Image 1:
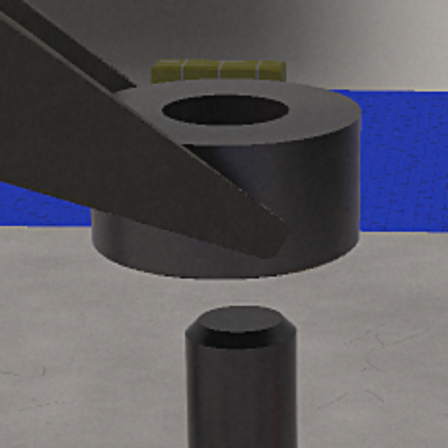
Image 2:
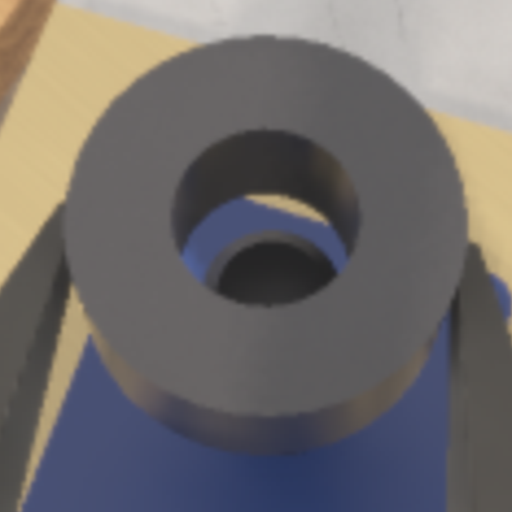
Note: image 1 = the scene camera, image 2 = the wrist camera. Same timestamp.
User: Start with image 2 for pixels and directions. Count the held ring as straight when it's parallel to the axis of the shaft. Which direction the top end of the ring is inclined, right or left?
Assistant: It is inclined to the right.
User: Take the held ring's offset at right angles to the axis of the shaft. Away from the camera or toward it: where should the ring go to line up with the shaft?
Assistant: Away from it
